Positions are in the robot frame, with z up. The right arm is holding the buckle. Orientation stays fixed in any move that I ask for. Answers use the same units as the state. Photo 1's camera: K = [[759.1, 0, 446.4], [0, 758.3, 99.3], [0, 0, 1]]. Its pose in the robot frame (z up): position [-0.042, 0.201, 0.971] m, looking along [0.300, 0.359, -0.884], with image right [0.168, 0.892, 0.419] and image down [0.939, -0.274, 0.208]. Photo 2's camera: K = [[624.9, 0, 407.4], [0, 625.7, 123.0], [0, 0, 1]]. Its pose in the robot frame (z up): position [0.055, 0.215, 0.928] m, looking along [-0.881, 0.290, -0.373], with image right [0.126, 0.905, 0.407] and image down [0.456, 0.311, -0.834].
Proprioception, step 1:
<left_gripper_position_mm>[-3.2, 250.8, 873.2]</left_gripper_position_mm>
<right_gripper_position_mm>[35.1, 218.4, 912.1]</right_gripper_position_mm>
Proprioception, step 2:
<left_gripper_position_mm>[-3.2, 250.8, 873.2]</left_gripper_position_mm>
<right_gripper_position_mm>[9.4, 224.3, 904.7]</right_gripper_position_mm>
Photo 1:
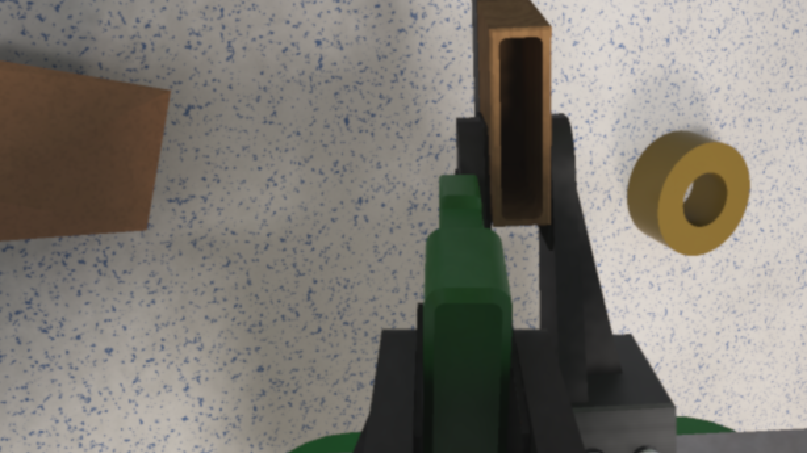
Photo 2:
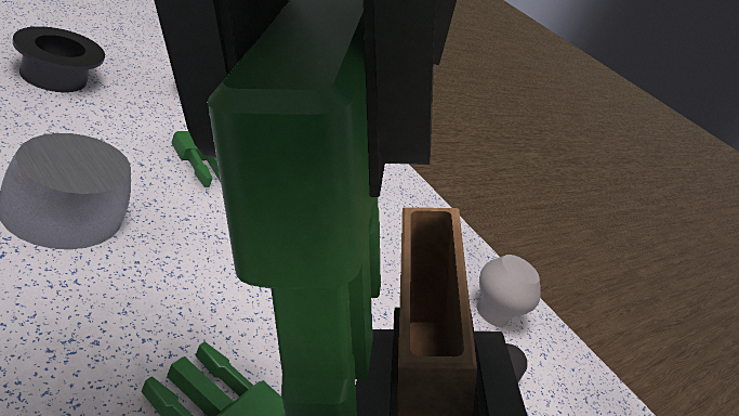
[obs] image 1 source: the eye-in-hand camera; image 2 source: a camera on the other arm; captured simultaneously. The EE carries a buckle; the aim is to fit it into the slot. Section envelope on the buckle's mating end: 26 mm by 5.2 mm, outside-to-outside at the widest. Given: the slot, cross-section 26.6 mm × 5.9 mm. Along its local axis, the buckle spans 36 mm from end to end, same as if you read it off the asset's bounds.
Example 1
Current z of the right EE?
904.7 mm
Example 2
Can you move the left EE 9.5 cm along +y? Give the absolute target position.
[-3.2, 345.8, 873.2]
